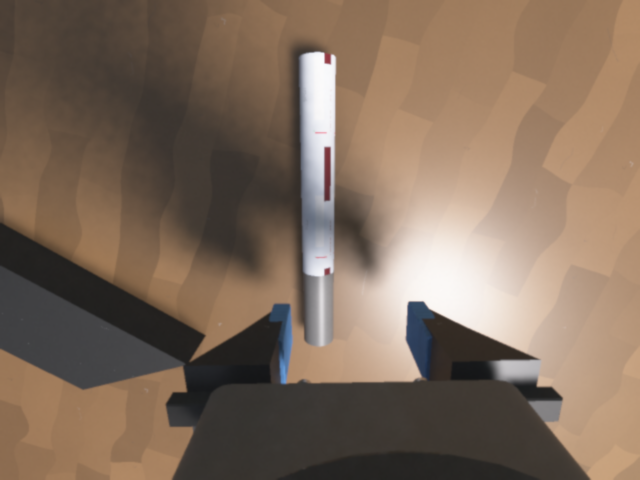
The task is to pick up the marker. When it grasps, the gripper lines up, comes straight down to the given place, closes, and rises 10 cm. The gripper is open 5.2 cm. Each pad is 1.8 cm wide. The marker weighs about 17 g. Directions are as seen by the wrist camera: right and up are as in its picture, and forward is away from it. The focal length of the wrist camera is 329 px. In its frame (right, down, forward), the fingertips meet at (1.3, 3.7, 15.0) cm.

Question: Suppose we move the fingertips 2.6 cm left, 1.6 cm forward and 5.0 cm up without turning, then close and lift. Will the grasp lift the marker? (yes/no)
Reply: yes

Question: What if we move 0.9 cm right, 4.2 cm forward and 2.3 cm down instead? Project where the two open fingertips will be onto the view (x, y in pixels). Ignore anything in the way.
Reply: (313, 343) and (402, 342)

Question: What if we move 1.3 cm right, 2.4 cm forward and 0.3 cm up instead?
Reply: (321, 306) and (419, 304)

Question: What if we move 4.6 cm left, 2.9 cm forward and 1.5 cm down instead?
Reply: (211, 337) and (306, 335)

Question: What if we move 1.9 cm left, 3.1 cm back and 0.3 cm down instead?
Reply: (232, 354) and (376, 351)

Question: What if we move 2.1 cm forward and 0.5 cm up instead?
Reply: (295, 304) and (395, 302)

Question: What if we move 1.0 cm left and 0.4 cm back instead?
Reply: (268, 325) and (386, 323)

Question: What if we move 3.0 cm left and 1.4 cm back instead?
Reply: (215, 332) and (341, 329)

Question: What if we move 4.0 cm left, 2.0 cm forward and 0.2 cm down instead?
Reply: (218, 317) and (319, 315)
